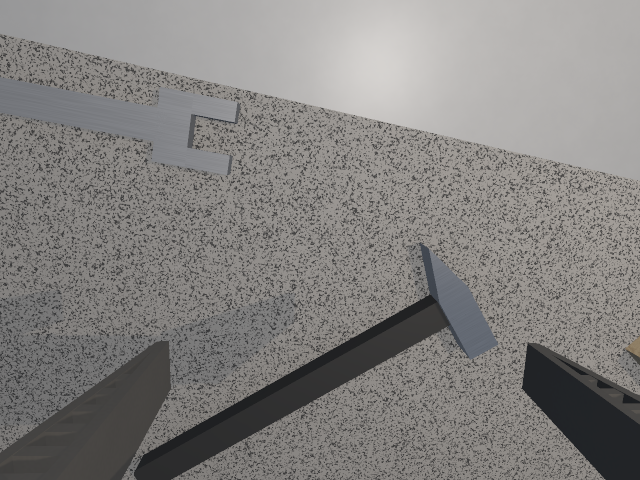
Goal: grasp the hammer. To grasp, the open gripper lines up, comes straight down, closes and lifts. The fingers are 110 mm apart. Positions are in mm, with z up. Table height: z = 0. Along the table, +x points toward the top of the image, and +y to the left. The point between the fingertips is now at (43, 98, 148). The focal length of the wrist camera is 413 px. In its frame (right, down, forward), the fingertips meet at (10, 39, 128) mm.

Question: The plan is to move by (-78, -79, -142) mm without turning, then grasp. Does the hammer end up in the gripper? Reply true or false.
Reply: false

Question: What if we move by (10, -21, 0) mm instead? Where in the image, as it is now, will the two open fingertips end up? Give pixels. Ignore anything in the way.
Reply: (238, 331) and (593, 333)

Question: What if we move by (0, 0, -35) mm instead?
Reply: (198, 321) and (477, 323)

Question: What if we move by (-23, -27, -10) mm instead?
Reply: (264, 413) and (579, 412)
